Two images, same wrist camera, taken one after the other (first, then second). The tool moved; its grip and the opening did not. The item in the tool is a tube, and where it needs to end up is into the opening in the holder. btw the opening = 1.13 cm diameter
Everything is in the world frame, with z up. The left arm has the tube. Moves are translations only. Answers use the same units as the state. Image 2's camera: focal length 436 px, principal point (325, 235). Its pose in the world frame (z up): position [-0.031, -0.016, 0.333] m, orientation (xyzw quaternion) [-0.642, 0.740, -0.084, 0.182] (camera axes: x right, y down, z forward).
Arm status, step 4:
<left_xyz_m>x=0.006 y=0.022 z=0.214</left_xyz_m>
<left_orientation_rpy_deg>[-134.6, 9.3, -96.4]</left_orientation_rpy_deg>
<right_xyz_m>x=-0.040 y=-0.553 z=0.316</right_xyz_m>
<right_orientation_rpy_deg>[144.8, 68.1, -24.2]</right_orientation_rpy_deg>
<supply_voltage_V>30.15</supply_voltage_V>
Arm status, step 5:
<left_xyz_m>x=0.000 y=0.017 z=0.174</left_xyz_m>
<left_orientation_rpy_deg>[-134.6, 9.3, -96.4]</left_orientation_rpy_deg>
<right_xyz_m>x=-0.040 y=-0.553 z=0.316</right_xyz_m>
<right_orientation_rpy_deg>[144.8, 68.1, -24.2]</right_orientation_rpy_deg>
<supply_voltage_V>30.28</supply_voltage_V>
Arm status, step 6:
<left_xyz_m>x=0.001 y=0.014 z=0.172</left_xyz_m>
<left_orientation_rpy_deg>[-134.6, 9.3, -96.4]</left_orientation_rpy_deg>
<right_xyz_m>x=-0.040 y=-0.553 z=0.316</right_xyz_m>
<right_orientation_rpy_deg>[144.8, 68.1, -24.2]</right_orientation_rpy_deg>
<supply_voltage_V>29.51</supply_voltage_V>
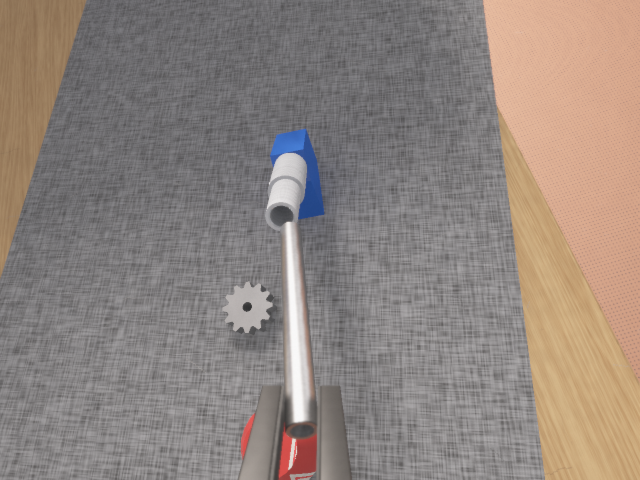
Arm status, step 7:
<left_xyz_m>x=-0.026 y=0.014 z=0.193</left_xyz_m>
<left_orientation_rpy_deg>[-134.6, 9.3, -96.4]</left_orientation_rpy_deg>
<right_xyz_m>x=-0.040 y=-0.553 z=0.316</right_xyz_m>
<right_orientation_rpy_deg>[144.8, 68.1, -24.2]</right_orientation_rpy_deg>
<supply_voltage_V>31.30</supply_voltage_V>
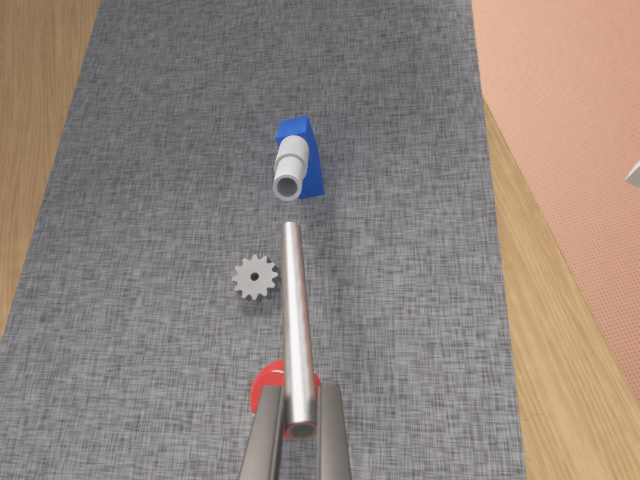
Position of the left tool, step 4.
x=0.006 y=0.022 z=0.214
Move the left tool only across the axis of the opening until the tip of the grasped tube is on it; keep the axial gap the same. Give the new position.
x=-0.022 y=0.017 z=0.198
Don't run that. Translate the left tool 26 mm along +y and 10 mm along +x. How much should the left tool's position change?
x=0.010 y=0.026 z=0.000
